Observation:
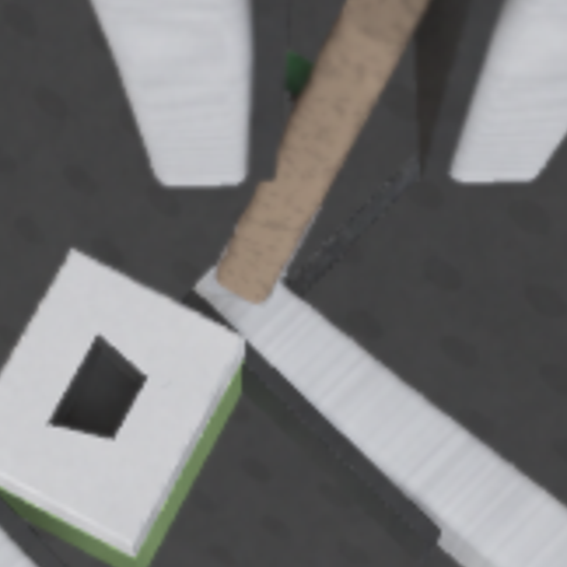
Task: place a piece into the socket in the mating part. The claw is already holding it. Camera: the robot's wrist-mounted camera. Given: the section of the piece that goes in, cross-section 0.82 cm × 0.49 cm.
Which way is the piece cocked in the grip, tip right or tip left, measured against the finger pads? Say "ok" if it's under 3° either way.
Left
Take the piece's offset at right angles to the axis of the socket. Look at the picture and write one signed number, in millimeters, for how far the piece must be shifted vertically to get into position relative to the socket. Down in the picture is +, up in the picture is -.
+2.7 mm
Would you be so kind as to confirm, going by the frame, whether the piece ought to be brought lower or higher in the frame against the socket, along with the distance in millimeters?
Lower, 2.7 mm
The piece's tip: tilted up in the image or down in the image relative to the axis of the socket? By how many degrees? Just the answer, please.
Down, 6.0°
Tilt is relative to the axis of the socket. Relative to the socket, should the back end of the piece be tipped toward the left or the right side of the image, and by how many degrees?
Toward the left side, 10.1 degrees
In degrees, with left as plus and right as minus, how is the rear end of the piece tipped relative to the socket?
-10.1°
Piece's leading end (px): [254, 266]
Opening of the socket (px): [101, 393]
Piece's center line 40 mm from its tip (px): [375, 27]
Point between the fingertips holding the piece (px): [345, 97]
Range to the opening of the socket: 20.5 cm
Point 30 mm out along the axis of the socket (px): [83, 309]
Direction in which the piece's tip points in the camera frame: [-0.17, 0.38, 0.91]
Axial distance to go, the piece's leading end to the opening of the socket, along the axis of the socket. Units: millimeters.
Hard to tell when looking along the axis: roughly 25 to 47 mm. A side view would settle it.
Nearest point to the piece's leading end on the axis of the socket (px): [80, 297]
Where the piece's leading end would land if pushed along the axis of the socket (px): [247, 366]
